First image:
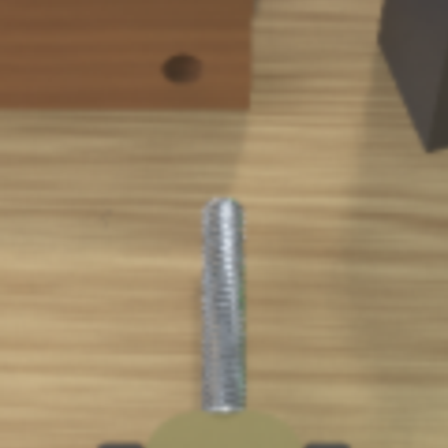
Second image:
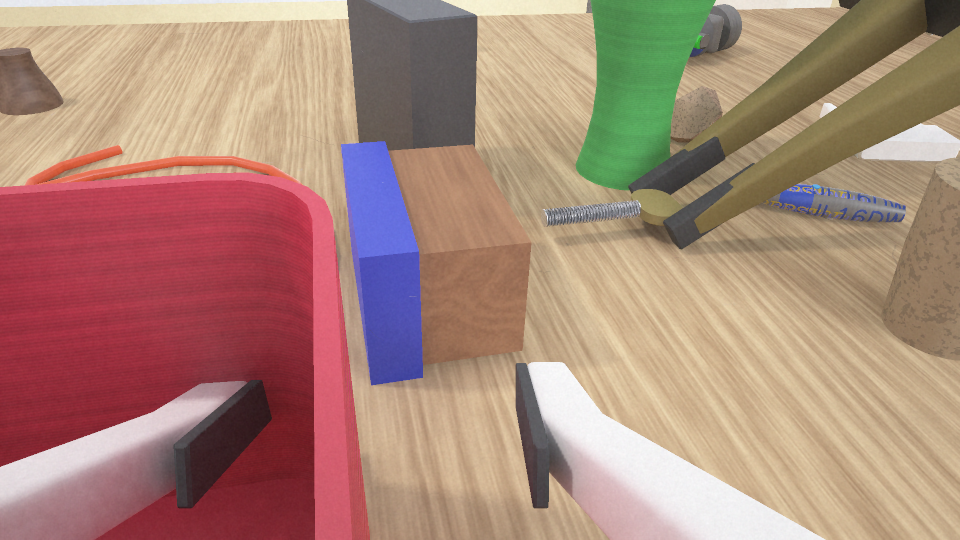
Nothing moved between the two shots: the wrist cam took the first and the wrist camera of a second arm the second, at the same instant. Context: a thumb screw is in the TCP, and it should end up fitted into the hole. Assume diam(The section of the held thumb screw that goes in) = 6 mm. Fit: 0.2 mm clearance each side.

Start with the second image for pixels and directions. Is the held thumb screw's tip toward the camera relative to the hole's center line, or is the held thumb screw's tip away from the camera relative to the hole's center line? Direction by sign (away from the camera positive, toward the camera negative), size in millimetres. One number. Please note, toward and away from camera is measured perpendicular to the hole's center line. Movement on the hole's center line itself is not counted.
6.2

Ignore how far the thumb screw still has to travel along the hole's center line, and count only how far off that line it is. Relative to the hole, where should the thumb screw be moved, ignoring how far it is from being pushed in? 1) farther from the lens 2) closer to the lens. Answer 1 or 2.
2

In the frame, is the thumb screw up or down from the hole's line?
It's up from the line in the frame.

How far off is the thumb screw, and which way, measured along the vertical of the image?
1.0 mm toward the top
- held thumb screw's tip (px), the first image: (223, 208)
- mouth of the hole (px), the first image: (183, 69)
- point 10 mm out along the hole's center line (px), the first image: (182, 124)
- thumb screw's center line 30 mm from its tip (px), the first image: (223, 399)
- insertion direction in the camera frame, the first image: [0.00, -0.89, 0.46]
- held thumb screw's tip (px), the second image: (543, 218)
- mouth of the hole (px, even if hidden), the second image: (478, 227)
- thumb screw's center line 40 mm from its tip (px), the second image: (656, 206)
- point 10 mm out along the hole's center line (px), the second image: (510, 224)
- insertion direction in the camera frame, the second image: [-0.97, 0.11, -0.21]
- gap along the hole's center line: 23.0 mm
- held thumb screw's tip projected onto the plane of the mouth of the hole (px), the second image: (474, 225)
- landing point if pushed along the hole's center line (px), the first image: (223, 80)

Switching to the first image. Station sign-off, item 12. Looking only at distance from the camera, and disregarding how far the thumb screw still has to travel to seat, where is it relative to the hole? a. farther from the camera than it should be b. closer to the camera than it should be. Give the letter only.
a
